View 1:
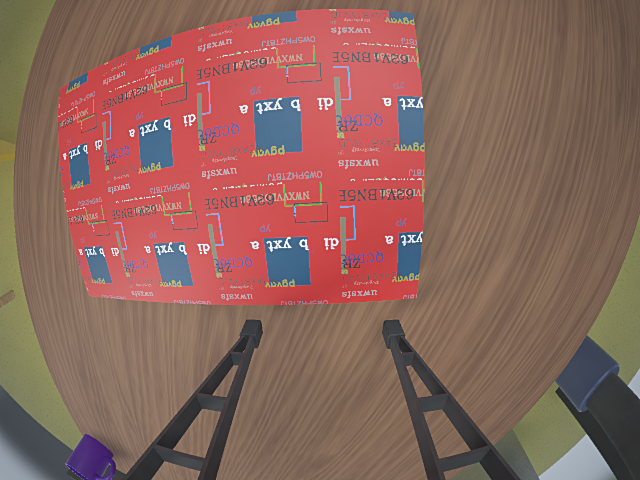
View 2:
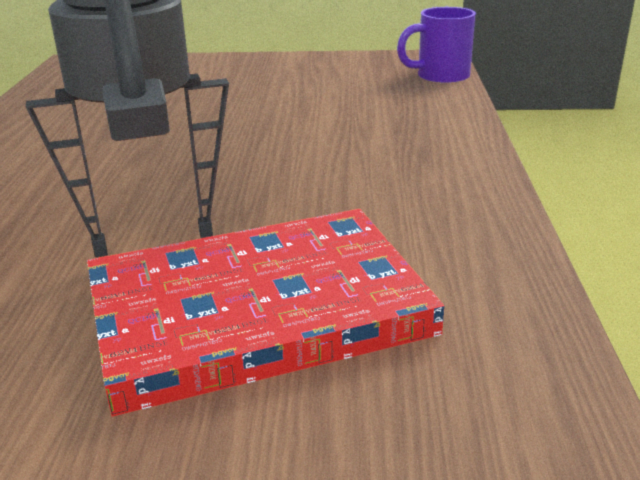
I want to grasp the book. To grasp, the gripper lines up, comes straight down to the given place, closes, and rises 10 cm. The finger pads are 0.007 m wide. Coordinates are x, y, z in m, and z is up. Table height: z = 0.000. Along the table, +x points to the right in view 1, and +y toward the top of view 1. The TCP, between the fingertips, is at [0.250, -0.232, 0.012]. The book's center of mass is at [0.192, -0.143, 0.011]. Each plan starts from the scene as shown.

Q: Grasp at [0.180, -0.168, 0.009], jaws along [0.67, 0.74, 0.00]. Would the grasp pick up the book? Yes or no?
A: No

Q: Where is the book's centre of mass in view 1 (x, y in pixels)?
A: [203, 166]

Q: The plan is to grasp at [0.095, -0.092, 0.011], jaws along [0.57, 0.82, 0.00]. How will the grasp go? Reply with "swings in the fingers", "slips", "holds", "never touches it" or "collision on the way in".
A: slips
